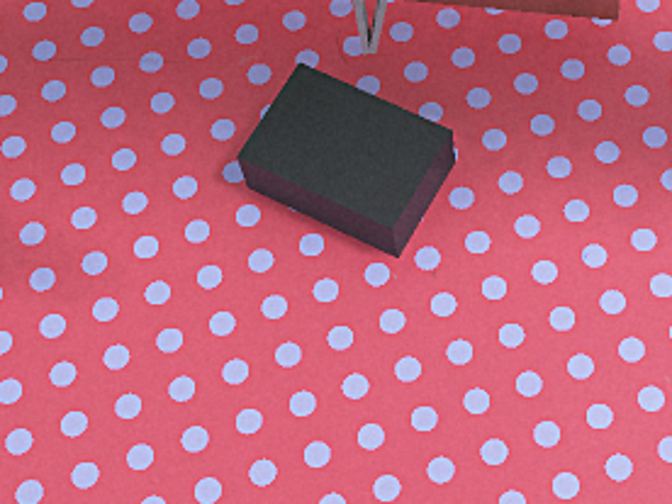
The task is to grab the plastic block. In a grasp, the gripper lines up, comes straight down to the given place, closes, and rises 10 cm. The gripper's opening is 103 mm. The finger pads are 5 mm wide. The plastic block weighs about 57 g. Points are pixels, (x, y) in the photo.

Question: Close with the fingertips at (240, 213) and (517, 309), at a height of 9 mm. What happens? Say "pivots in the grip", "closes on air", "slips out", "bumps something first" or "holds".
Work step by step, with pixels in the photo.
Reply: Way in: clear.
Between the pads: nothing. They close 4 mm to the side of it.
Answer: closes on air
